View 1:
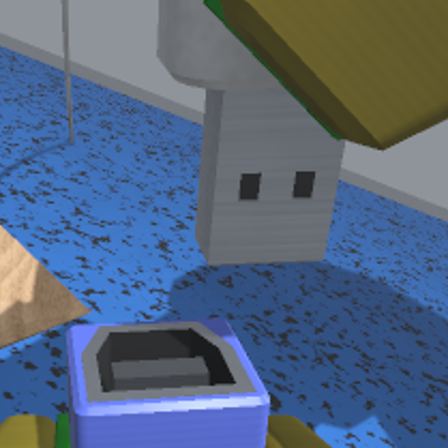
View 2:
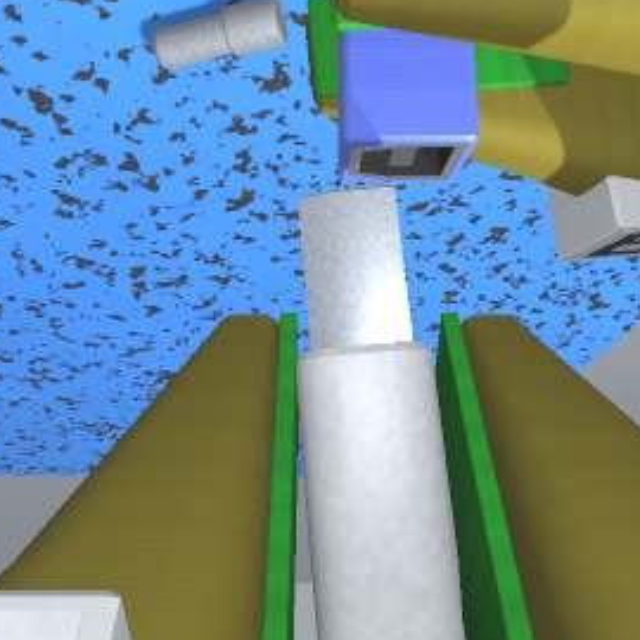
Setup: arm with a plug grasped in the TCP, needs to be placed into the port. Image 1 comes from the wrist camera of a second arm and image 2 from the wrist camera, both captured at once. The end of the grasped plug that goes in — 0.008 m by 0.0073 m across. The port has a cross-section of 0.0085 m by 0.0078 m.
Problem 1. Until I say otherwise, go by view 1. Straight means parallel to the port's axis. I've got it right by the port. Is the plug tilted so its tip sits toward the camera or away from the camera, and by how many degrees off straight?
Tip away from the camera, 5°
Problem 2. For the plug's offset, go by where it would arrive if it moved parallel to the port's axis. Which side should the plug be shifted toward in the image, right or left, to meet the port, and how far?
Left, 6 mm
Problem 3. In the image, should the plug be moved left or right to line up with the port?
Left
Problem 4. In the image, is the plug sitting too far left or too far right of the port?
Right
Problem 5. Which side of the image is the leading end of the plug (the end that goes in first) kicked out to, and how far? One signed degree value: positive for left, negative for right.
2°
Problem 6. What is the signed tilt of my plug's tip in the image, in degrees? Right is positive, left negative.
-2°
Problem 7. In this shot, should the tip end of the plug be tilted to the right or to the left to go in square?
It should be tilted to the right.
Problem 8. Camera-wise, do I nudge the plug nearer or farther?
nearer
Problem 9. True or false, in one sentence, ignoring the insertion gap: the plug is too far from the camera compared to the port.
True, it is too far from the camera.
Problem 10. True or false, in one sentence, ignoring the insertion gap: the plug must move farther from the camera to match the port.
False, it must not move farther from the camera.
